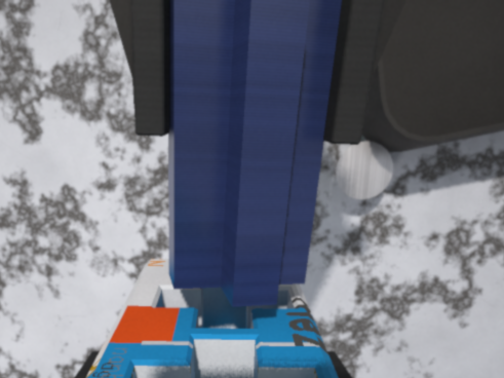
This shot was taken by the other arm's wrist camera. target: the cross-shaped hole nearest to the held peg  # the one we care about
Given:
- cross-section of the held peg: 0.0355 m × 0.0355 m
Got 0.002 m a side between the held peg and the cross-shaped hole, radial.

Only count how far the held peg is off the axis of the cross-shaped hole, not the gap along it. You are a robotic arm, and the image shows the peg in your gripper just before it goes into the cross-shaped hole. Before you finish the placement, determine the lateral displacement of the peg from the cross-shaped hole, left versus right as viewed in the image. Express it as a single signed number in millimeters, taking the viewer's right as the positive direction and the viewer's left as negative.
+3 mm
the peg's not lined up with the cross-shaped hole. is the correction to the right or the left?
to the left
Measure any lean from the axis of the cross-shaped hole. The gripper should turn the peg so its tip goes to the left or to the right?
So the tip goes to the right.
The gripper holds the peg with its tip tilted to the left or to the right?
The tip is tilted to the left.
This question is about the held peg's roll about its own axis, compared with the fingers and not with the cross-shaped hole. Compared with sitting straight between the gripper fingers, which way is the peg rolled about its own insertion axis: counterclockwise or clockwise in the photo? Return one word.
counterclockwise
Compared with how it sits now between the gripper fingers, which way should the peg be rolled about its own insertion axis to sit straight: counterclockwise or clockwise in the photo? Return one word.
clockwise
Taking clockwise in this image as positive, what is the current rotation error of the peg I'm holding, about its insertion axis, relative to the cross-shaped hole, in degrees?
-13°
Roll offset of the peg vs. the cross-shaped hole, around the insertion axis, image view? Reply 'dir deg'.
ccw 13
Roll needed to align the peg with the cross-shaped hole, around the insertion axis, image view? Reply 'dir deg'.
cw 13
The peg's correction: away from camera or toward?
Away from the camera.
